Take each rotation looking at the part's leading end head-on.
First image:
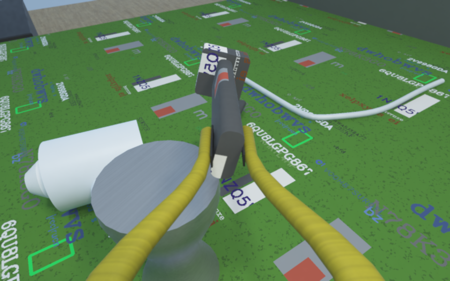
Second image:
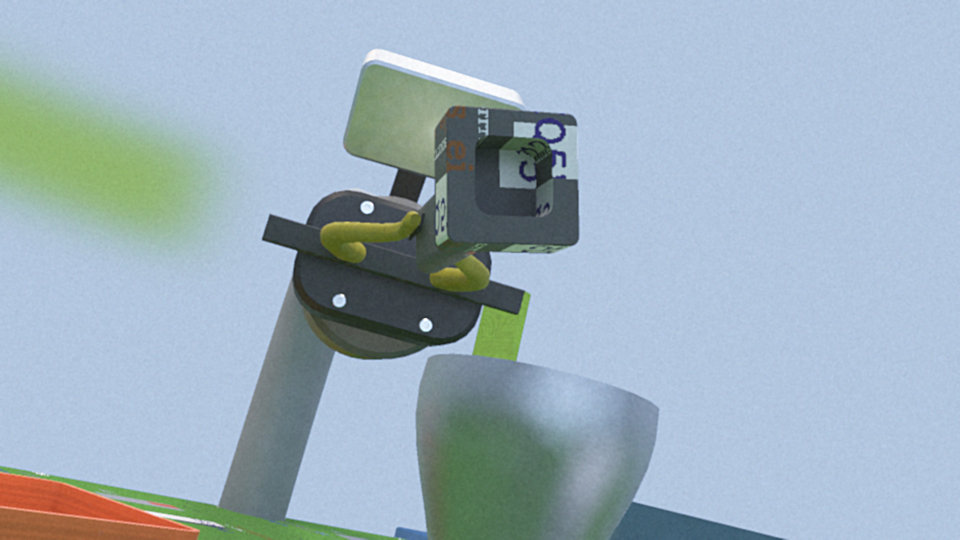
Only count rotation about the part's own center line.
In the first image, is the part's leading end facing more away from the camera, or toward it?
Away
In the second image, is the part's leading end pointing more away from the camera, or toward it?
Toward
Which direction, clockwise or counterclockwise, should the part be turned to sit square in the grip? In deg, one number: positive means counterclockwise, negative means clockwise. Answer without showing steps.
-16
